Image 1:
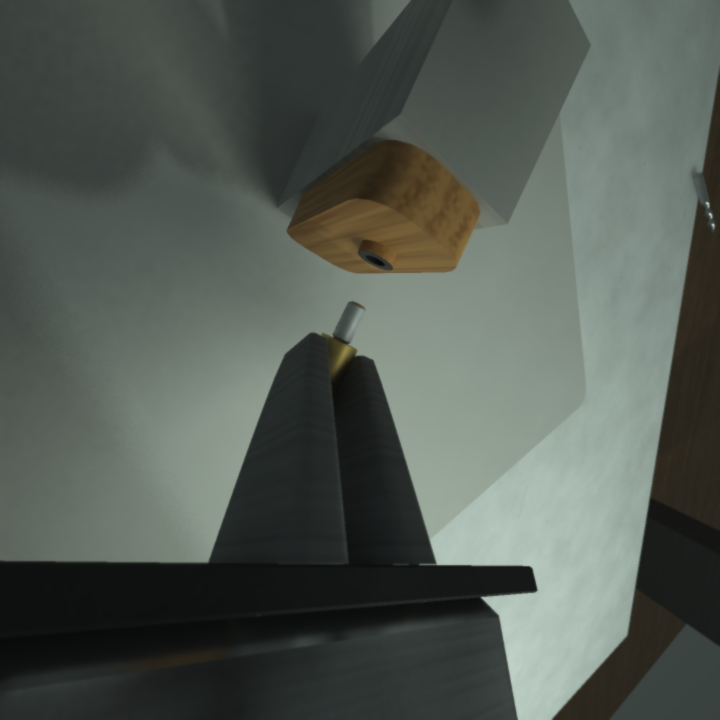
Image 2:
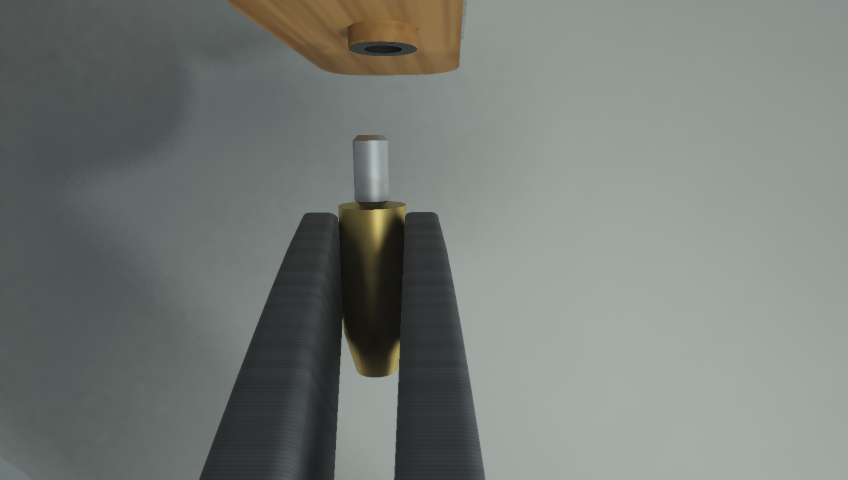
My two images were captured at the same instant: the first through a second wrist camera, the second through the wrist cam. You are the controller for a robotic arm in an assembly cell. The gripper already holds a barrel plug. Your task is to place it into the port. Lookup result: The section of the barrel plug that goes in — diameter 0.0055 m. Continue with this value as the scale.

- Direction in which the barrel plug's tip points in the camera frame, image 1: [0.45, -0.89, -0.06]
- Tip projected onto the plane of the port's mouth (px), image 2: (368, 42)
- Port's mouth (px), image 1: (375, 260)
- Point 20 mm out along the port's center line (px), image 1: (345, 325)
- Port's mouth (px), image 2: (383, 49)
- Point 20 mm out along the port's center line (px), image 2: (385, 173)
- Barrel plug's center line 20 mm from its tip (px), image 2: (373, 259)
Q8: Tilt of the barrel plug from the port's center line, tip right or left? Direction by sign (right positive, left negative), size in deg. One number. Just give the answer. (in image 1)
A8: 1
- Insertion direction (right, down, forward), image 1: [0.42, -0.91, -0.01]
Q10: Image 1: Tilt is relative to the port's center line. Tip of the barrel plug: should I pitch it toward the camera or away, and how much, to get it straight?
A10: Away, 3°
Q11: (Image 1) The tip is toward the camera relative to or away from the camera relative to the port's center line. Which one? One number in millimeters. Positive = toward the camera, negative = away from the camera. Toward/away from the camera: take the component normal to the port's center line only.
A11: 5.4
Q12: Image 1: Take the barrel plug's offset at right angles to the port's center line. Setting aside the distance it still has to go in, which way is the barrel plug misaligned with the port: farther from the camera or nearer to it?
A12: Nearer
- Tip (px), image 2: (370, 135)
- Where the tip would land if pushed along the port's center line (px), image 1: (380, 256)
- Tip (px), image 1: (358, 304)
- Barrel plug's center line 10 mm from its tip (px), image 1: (341, 337)
